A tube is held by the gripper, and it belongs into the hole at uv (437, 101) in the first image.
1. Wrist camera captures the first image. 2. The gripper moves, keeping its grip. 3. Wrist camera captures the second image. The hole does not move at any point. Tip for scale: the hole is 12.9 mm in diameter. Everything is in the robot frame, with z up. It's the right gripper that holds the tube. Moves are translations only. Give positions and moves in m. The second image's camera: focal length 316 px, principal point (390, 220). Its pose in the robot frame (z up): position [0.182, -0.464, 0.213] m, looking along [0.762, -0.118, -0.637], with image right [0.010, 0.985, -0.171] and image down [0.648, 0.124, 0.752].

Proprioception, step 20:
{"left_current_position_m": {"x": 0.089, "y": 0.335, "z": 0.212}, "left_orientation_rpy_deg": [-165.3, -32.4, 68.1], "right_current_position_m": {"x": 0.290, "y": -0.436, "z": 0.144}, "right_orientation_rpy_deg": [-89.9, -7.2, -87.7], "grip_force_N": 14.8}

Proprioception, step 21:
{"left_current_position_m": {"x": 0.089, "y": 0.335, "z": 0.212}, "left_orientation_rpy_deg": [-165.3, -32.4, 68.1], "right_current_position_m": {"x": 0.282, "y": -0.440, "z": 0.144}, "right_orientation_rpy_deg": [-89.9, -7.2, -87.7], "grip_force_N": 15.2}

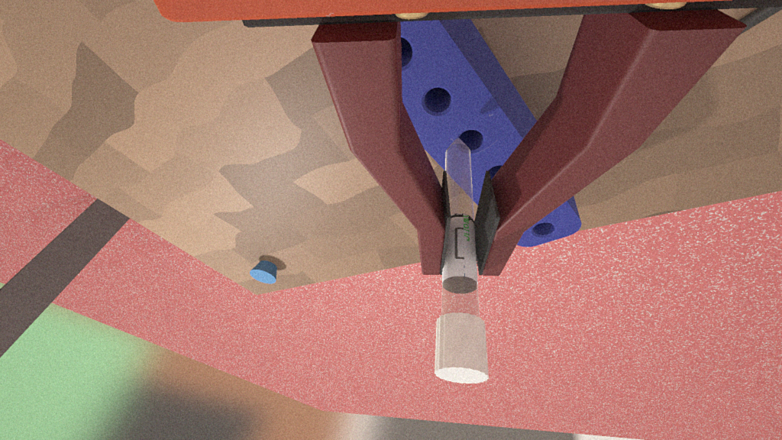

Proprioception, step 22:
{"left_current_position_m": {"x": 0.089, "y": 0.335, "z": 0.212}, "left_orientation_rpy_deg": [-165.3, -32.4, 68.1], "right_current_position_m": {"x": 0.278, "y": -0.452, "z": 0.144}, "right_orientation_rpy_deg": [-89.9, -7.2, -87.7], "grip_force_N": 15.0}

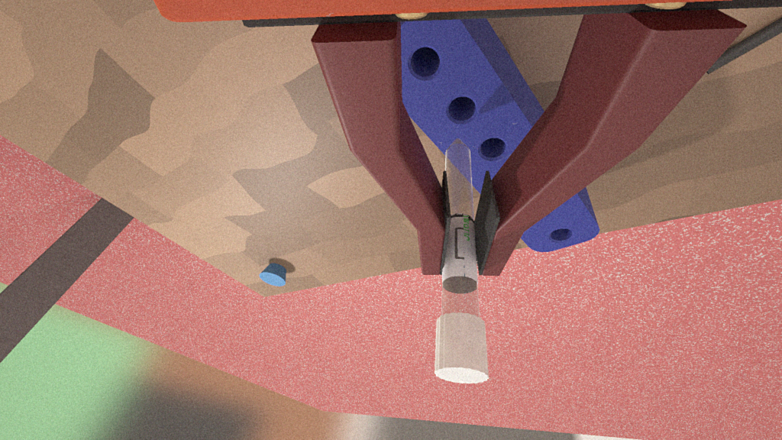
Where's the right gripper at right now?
{"x": 0.278, "y": -0.452, "z": 0.144}

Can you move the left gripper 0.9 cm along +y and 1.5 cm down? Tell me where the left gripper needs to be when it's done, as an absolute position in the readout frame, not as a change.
{"x": 0.089, "y": 0.344, "z": 0.197}
